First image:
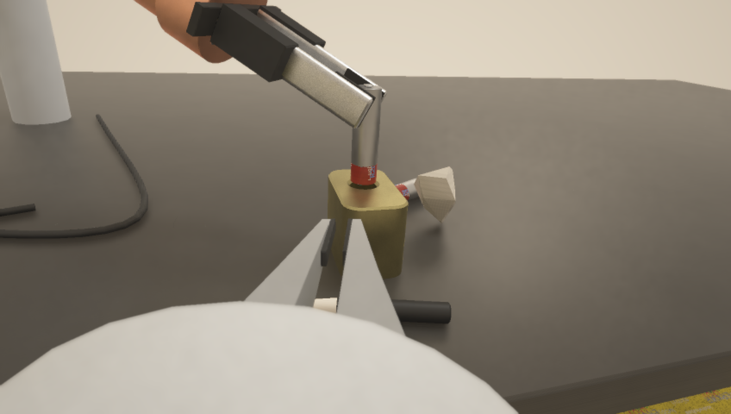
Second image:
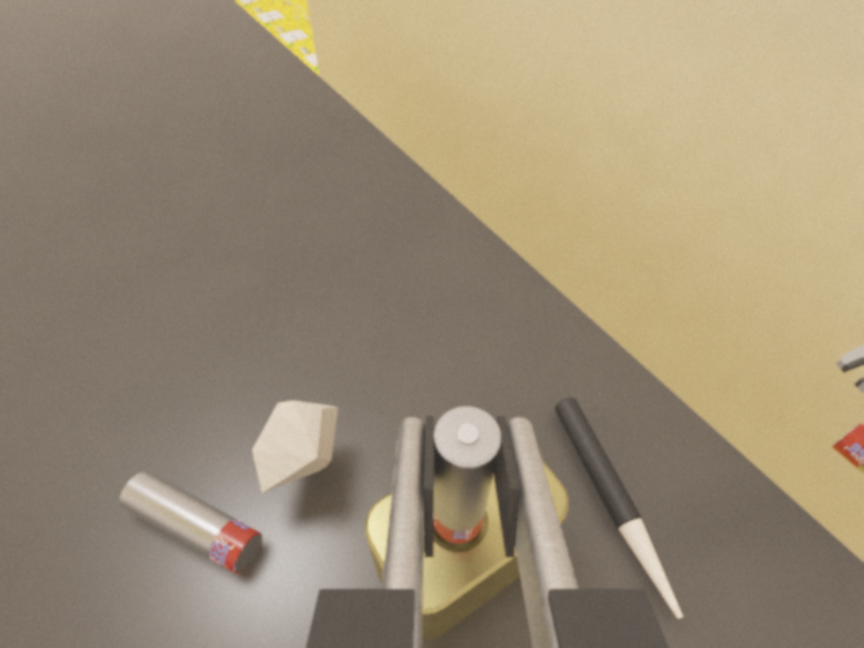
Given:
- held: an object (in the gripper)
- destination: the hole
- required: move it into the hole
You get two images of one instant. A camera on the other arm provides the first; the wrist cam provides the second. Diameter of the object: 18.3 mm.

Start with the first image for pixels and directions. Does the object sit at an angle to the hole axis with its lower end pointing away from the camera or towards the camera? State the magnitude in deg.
0 degrees
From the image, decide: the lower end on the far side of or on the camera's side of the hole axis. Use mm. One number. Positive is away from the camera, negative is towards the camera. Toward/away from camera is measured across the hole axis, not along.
0
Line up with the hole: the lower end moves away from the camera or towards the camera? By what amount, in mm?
0 mm
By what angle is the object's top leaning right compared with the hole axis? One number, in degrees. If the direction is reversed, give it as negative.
0
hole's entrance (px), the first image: (363, 183)
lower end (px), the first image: (363, 180)
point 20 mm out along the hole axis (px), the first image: (364, 156)
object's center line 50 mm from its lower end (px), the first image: (366, 109)
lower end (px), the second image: (458, 517)
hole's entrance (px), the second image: (457, 519)
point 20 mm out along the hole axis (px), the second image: (459, 499)
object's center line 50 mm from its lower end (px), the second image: (464, 458)
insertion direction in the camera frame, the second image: [-0.01, 0.64, 0.77]
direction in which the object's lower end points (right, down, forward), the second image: [-0.01, 0.64, 0.77]
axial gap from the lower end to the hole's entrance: 2 mm
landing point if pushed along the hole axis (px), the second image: (457, 519)
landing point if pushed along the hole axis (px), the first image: (363, 183)
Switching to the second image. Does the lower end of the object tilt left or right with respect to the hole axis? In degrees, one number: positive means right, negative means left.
0
